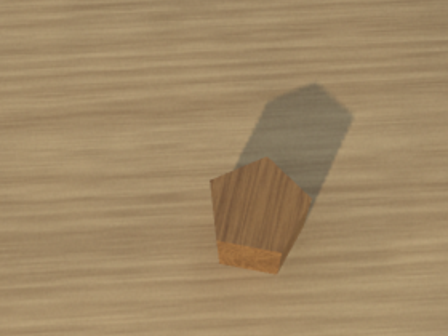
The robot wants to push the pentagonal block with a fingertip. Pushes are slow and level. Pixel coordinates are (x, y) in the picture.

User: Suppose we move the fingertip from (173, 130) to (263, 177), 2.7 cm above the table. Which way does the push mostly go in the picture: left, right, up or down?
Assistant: right

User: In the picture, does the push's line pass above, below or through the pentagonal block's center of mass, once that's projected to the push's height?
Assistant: Above it

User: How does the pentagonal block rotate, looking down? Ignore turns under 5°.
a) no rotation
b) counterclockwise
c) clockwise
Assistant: c
